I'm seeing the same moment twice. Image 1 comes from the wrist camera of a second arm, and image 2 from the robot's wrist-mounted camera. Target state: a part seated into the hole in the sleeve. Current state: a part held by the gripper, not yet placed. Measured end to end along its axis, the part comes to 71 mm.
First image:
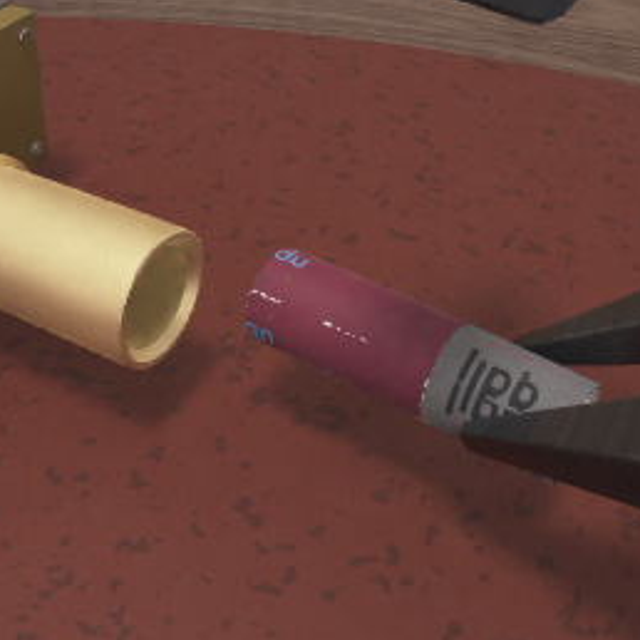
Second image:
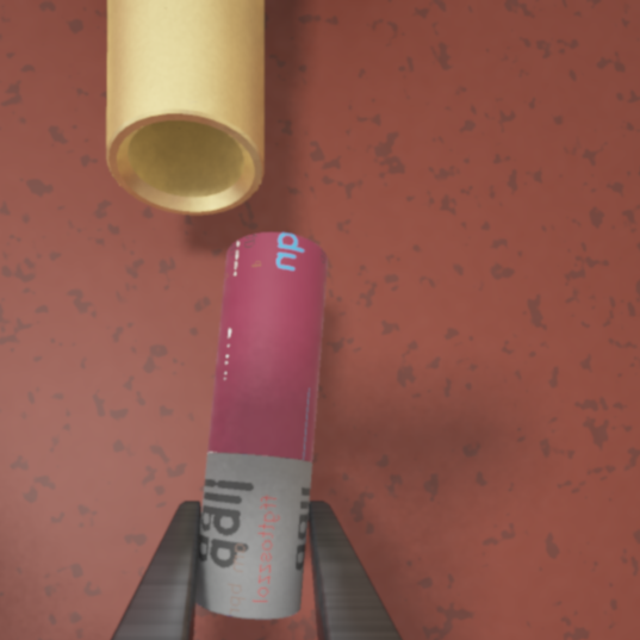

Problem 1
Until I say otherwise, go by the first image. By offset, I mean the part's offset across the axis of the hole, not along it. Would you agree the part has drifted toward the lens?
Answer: No

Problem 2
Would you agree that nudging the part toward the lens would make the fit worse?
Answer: No

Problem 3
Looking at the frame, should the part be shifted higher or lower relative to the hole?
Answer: Lower

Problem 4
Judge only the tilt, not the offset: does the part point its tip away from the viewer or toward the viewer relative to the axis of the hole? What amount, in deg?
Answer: 5.4° away

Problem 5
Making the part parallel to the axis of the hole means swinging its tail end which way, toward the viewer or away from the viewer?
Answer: Away

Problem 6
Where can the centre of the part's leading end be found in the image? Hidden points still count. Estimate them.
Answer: (273, 293)

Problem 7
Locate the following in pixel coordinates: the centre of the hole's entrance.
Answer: (164, 301)

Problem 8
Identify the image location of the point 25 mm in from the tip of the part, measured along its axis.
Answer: (374, 339)

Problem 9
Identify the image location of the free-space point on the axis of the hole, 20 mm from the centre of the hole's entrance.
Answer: (248, 336)

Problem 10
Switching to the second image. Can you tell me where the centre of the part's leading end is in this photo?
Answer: (276, 259)

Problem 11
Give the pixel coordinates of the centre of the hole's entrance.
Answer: (187, 172)

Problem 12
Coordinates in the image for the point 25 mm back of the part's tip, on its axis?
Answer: (266, 377)

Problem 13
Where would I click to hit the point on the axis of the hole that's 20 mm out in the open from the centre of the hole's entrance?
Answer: (186, 272)

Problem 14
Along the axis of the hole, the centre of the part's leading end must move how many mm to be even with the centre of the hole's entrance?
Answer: 15.1 mm

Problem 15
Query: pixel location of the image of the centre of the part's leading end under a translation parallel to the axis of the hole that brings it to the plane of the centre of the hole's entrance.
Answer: (276, 188)

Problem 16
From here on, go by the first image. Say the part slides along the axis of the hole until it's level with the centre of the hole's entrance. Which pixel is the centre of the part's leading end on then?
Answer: (213, 269)

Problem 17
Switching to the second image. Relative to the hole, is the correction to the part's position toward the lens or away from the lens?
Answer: Toward the lens

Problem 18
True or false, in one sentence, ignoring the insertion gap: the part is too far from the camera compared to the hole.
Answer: True, it is too far from the camera.
